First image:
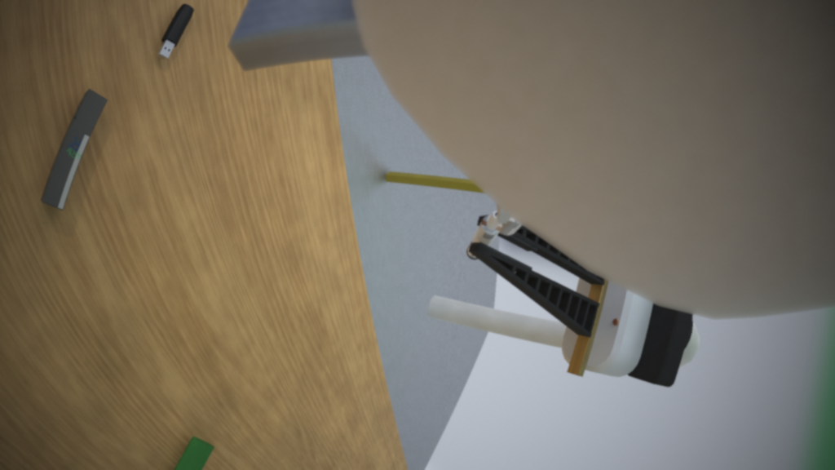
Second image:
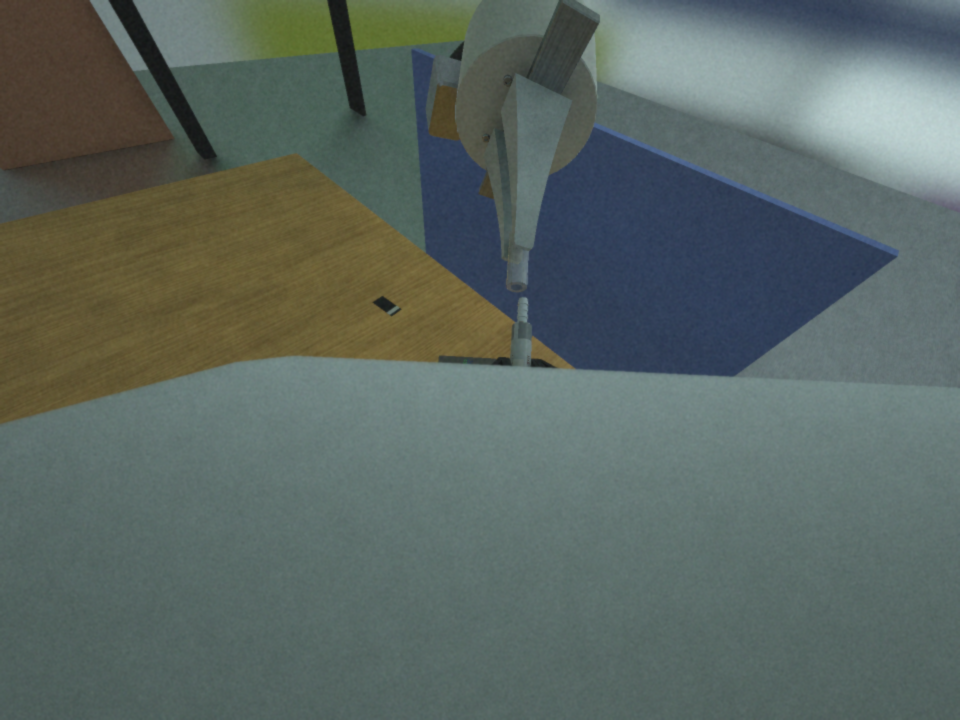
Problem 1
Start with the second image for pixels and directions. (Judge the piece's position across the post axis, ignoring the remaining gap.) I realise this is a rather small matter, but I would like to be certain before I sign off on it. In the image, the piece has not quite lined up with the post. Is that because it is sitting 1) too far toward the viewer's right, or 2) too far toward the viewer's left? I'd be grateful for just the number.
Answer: 2

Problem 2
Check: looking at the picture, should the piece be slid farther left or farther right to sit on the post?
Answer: Farther right

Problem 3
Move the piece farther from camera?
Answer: Yes
